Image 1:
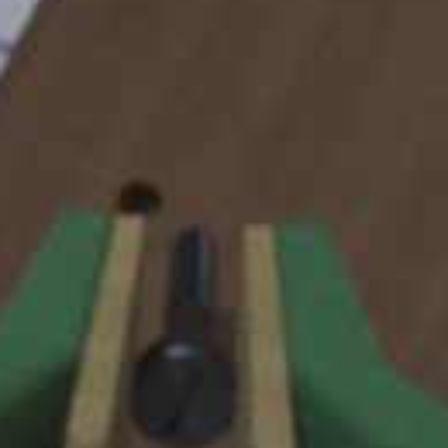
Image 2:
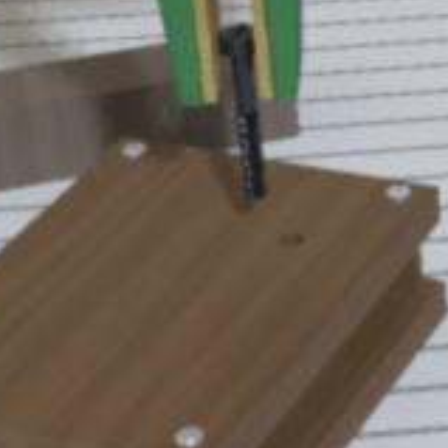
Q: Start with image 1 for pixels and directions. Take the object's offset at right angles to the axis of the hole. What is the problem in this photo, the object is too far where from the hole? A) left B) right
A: B
